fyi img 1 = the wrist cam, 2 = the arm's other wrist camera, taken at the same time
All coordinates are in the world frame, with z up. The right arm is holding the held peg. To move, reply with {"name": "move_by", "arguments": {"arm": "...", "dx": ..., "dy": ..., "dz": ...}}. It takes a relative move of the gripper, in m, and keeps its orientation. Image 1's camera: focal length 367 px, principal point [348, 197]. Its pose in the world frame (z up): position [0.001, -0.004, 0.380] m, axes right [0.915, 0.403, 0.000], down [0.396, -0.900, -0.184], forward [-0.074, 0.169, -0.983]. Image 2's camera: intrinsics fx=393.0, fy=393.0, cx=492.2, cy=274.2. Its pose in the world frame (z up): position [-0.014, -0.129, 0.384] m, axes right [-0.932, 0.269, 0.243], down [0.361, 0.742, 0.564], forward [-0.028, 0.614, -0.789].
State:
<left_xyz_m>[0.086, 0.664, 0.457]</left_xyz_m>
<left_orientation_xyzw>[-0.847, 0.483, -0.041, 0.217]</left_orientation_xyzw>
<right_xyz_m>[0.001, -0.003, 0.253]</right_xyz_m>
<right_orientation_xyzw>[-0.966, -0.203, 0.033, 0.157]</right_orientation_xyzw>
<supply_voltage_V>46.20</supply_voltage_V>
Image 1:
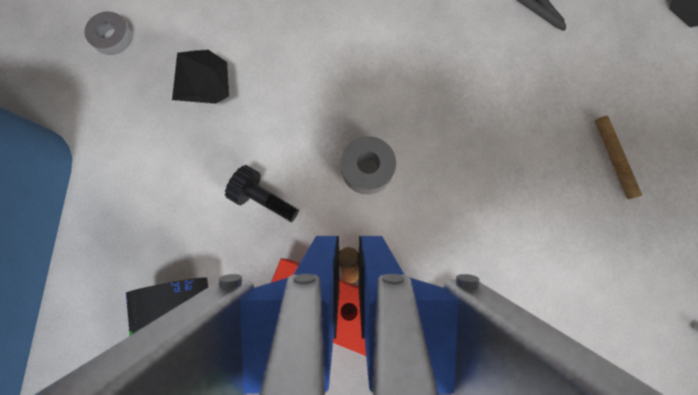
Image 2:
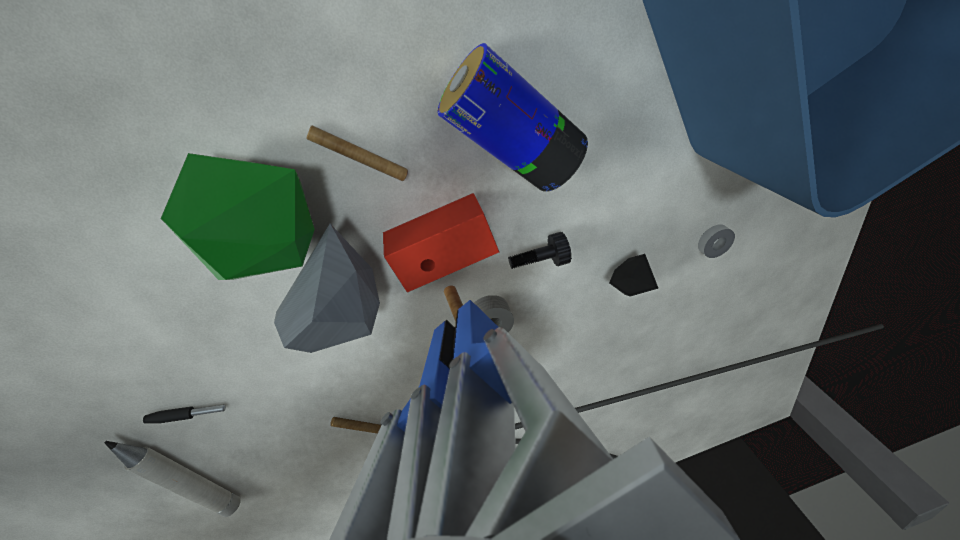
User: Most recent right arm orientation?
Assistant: [-0.966, -0.203, 0.033, 0.157]
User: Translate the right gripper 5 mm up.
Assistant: {"name": "move_by", "arguments": {"arm": "right", "dx": 0.000, "dy": 0.000, "dz": 0.005}}
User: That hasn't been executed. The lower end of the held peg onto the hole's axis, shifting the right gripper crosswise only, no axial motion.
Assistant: {"name": "move_by", "arguments": {"arm": "right", "dx": 0.005, "dy": -0.014, "dz": 0.000}}
